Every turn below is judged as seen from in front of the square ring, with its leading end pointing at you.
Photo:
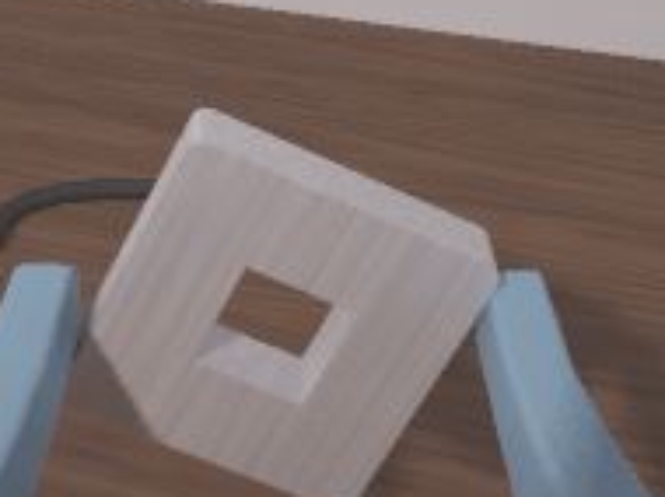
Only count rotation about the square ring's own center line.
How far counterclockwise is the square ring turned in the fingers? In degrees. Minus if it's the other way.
25.6
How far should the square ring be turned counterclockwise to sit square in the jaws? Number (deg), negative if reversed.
-25.6
